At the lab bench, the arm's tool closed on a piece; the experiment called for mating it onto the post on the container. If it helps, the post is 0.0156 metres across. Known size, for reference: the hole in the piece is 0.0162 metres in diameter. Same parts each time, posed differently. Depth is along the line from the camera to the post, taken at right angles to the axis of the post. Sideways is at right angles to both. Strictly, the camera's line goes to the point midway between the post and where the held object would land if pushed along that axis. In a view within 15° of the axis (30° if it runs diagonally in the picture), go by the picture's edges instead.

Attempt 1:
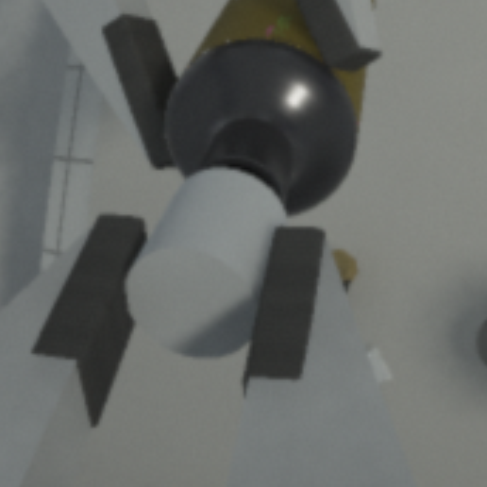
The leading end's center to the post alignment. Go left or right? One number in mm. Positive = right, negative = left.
0
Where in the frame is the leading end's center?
(229, 220)
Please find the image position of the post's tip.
(237, 198)
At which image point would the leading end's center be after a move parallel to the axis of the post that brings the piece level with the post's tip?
(236, 198)

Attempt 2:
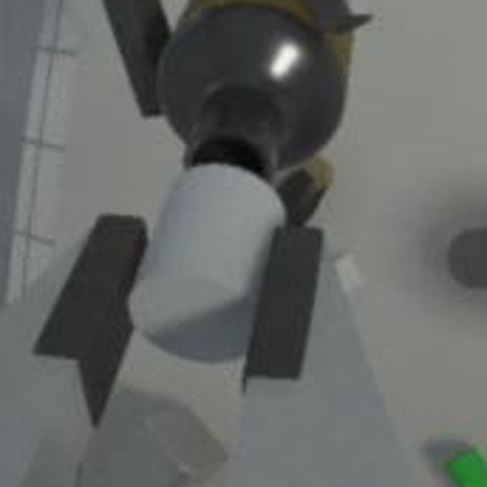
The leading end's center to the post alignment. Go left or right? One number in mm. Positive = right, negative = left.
-2
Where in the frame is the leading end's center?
(225, 210)
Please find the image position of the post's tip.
(227, 168)
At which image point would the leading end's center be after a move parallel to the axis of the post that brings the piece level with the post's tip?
(238, 164)

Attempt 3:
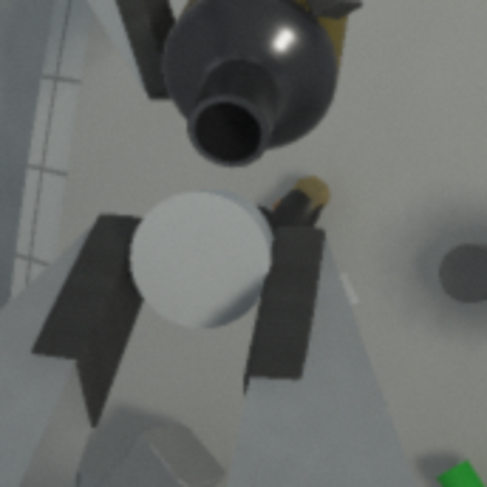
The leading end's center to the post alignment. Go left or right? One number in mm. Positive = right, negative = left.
-4
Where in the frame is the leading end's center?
(214, 247)
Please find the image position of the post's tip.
(227, 132)
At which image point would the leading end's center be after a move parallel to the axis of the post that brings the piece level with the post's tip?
(242, 156)

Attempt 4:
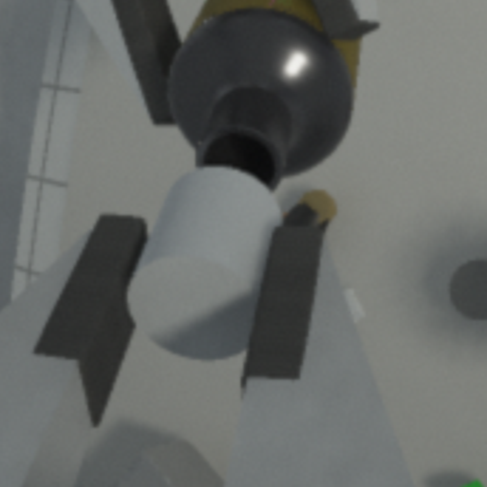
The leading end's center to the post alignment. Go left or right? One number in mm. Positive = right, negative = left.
0
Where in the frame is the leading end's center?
(223, 216)
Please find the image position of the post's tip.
(238, 165)
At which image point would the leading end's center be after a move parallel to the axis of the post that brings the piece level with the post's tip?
(238, 165)

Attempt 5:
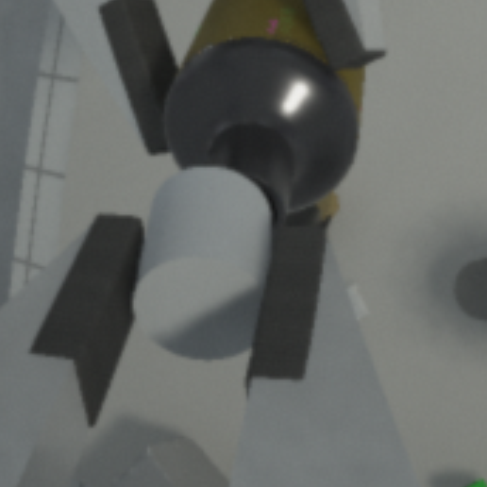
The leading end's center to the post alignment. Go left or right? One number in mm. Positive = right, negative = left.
+4
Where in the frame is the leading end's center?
(210, 215)
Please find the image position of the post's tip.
(238, 211)
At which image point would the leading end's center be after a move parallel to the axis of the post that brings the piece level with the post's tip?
(215, 198)

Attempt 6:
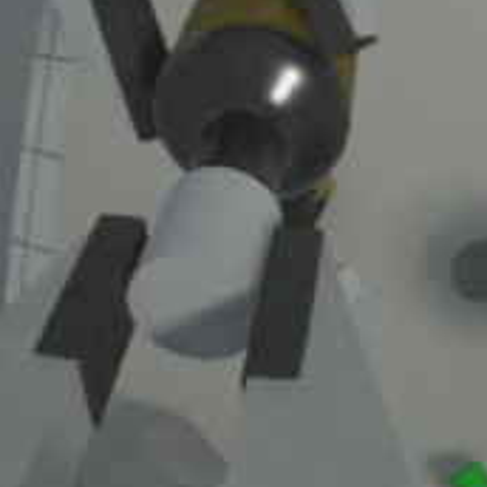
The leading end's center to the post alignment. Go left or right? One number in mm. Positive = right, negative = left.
0
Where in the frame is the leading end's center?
(223, 216)
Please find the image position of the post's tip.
(227, 200)
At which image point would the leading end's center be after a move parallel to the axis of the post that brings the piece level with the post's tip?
(227, 200)

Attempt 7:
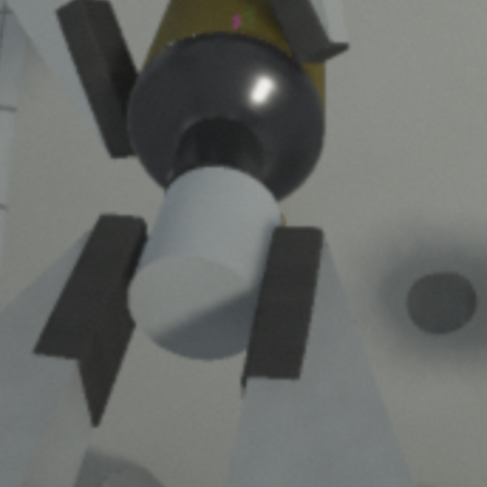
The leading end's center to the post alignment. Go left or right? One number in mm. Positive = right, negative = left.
-2
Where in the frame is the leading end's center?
(221, 216)
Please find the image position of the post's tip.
(211, 204)
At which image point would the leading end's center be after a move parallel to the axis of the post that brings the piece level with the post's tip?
(223, 206)

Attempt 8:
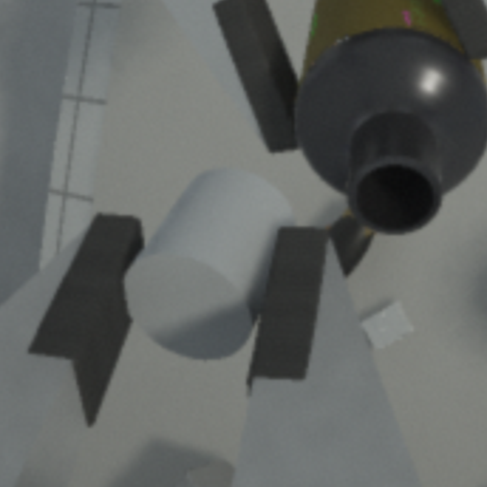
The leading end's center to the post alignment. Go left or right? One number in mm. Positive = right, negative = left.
+24
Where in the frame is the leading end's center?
(238, 218)
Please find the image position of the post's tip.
(394, 197)
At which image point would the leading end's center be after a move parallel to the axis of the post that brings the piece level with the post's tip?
(243, 197)
